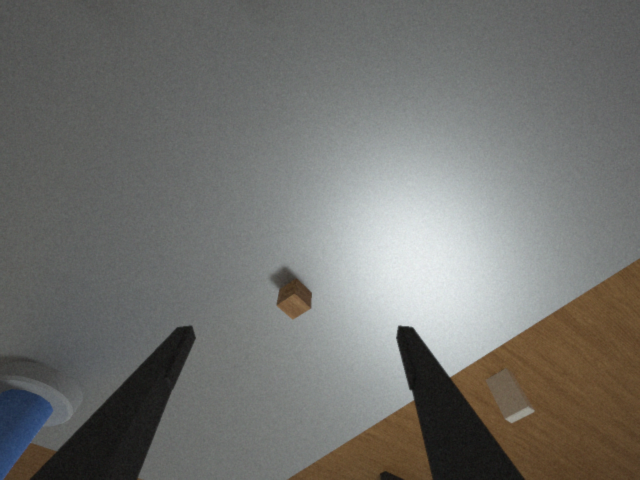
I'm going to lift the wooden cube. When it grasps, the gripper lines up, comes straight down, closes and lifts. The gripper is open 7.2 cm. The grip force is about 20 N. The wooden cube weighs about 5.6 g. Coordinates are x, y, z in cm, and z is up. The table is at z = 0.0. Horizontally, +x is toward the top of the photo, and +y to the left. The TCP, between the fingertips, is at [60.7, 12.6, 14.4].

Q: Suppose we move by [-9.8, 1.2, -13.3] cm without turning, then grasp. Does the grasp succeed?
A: Yes

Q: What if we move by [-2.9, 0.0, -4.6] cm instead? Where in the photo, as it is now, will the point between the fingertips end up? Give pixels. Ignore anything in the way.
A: [303, 304]

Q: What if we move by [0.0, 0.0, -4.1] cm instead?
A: [301, 264]

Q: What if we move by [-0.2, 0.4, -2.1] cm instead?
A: [289, 296]

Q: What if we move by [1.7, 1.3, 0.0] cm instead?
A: [253, 294]
